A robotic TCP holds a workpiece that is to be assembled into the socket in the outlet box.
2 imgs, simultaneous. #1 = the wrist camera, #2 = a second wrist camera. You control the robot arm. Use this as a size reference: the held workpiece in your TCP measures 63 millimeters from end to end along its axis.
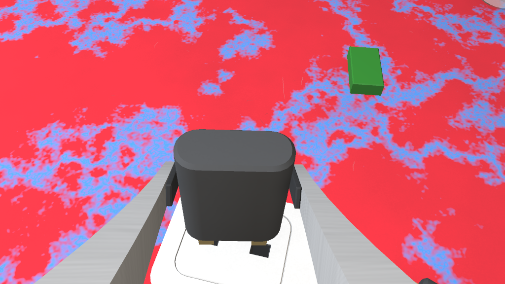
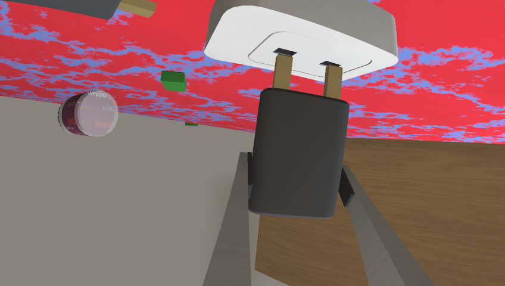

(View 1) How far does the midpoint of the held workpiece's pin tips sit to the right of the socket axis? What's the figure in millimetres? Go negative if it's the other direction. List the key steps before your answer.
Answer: Leading end at (232, 241), socket at (234, 243)
Gap along the axis ≈ 0.8 mm
Pushed straight in, it lands at (232, 241)
Its miss has a component of 2.1 px to the left
Scale that way ≈ 2.36 px/mm
Offset = 2.1 / 2.36 = 0.9 mm
Answer: -0.9
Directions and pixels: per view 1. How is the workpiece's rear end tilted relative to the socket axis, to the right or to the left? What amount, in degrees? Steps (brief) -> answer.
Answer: Leading end at (232, 241)
50 mm back along its center line: (234, 172)
If it were straight, that would be at (227, 178)
The difference has a component of 7.0 px to the right
At about 3.07 px/mm, that's 7.0 / 3.07 = 2.3 mm
Its rear end leans asin(2.3 / 50) = 3° that way, so its leading end points to the left
Answer: 3° right
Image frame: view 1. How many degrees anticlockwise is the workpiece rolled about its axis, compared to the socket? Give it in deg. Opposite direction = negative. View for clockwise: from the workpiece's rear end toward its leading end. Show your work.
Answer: Across its leading end, its midline runs from (199, 240) to (266, 241)
Matched to the socket, that would run from (200, 233) to (265, 248)
So it's rolled about 14° anticlockwise
Answer: 14
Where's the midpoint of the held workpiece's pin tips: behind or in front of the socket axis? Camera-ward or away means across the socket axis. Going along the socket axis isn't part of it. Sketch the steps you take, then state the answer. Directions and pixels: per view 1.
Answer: View 1: leading end at (232, 241), socket at (234, 243)
View 2: leading end at (310, 61), socket at (308, 58)
Let g be the gap along the axis, d the offset away from view 1's camera, and s the offset to the right in view 1
s ≈ -0.9 mm
In view 1 it looks 1.0 mm out along the axis: 0.39 g + 0.92 d + 0.01 s = 1.0
In view 2 it looks 1.1 mm out along the axis: 0.93 g + 0.35 d - 0.07 s = 1.1
Solving: g = 0.8 mm, d = 0.7 mm
Answer: behind
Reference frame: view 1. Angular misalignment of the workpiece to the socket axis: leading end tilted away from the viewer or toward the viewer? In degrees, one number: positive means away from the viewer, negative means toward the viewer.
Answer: -2
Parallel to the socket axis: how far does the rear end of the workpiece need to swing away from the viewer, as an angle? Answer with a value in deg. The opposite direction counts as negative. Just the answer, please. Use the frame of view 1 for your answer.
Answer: -2
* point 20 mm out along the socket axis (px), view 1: (233, 222)
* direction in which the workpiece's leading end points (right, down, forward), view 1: [-0.05, 0.64, 0.77]
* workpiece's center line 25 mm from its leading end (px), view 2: (303, 120)
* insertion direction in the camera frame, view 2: [0.09, -1.00, 0.03]
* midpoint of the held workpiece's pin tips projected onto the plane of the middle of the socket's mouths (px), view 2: (310, 59)
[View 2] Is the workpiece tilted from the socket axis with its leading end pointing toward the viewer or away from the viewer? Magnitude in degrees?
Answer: 2° toward
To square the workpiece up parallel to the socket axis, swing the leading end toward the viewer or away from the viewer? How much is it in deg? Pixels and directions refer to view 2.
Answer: 2° away
